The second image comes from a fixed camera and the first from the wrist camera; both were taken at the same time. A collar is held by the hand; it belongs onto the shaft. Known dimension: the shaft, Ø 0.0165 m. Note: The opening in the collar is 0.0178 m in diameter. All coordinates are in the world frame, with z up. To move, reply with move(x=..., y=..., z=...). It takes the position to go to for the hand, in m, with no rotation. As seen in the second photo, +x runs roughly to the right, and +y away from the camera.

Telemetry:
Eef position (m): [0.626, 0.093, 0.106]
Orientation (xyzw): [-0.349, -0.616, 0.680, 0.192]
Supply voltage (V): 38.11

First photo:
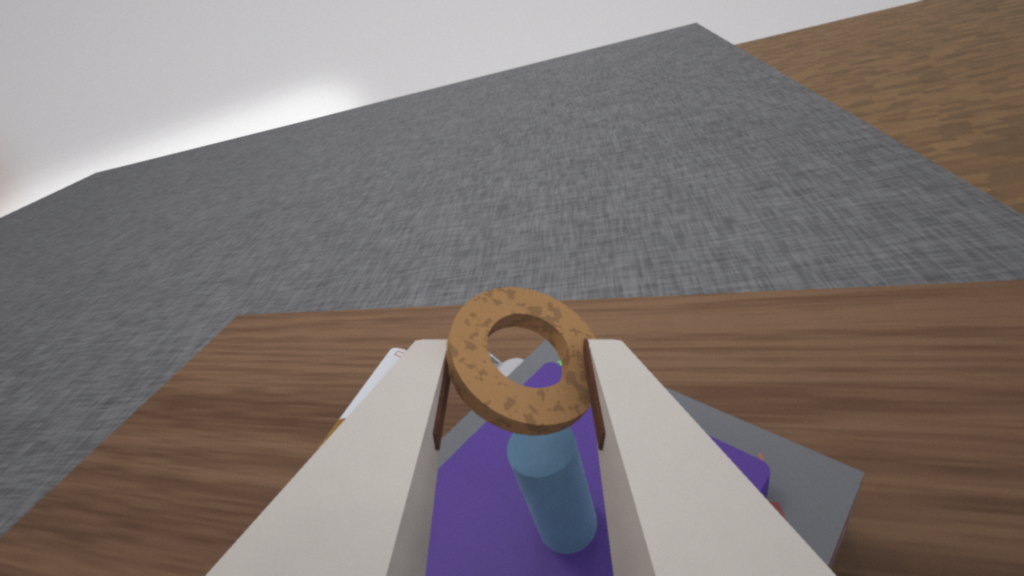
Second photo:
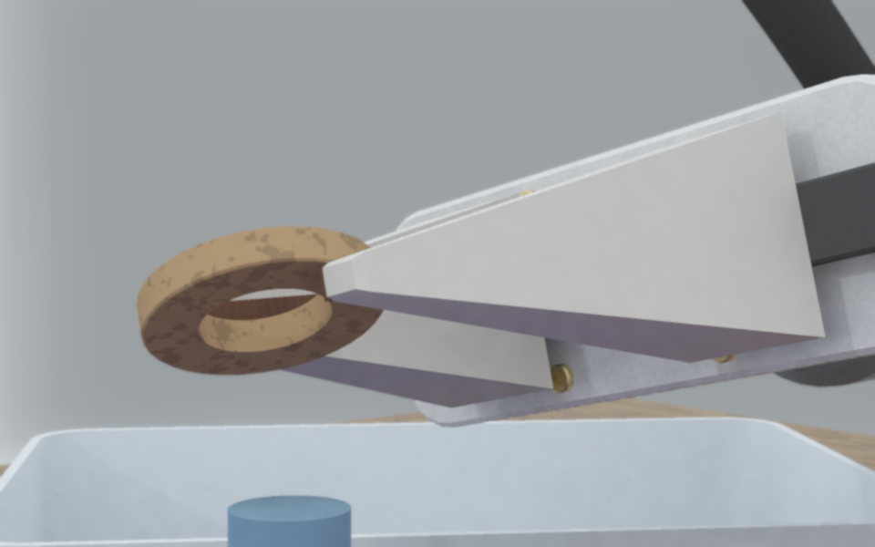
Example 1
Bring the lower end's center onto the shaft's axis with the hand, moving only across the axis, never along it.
move(x=0.629, y=0.094, z=0.106)
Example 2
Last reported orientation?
[-0.349, -0.616, 0.680, 0.192]
